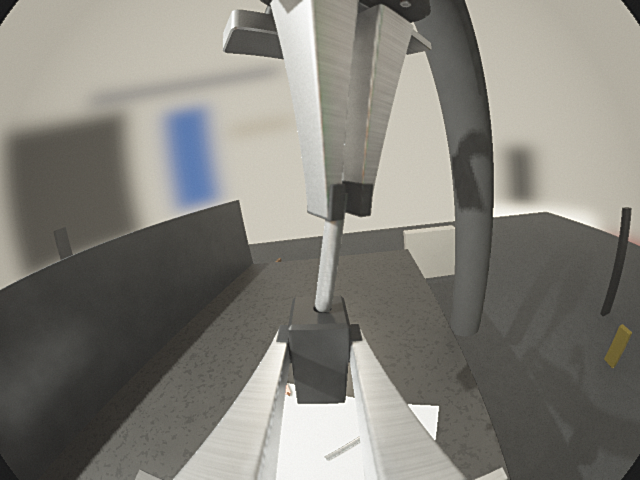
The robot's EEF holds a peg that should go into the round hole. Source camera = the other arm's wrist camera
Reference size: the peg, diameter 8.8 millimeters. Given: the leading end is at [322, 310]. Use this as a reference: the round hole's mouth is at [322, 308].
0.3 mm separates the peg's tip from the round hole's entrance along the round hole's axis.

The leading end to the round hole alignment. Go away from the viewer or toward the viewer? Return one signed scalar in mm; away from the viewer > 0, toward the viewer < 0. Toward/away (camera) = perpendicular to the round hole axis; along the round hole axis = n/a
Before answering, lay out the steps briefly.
Leading end at [322, 310], round hole at [322, 308]
Gap along the axis ≈ 0.3 mm
Pushed straight in, it lands at [322, 311]
Its miss has a component of 3.1 px toward the viewer
Scale that way ≈ 0.95 px/mm
Offset = 3.1 / 0.95 = 3.3 mm
=> 3.3
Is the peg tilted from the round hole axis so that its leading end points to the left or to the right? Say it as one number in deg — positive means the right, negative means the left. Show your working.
Leading end at [322, 310]
30 mm back along its center line: [329, 258]
If it were straight, that would be at [321, 257]
The difference has a component of 8.0 px to the right
At about 2.09 px/mm, that's 8.0 / 2.09 = 3.8 mm
Its tail end leans asin(3.8 / 30) = 7° that way, so its leading end points to the left
=> -7
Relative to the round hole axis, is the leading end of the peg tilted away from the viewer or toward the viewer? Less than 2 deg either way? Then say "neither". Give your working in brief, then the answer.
If it were straight, the peg would be seen about 59° from end-on
It's seen about 56° from end-on
Its tail end leans 59 - 56 = 3° toward the viewer, so its leading end points away from the viewer
=> Away
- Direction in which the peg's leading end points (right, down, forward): [-0.11, 0.95, 0.30]
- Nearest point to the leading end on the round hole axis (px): [322, 307]
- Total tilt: 8 deg
